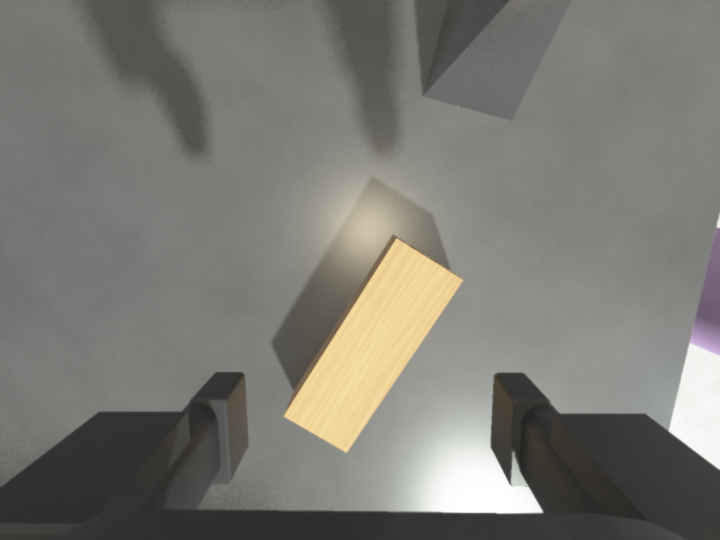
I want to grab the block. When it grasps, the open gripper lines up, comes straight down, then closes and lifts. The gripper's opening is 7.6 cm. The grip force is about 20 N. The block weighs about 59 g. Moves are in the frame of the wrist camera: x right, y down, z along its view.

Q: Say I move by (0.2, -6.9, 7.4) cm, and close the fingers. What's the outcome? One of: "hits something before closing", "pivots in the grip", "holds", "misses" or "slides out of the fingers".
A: slides out of the fingers

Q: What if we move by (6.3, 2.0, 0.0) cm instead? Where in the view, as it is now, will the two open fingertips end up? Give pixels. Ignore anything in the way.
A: (447, 473) and (693, 475)

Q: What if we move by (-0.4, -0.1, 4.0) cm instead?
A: (264, 374) and (450, 375)

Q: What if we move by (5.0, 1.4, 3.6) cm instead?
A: (397, 413) and (588, 413)

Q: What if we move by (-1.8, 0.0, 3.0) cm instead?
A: (222, 383) and (418, 384)
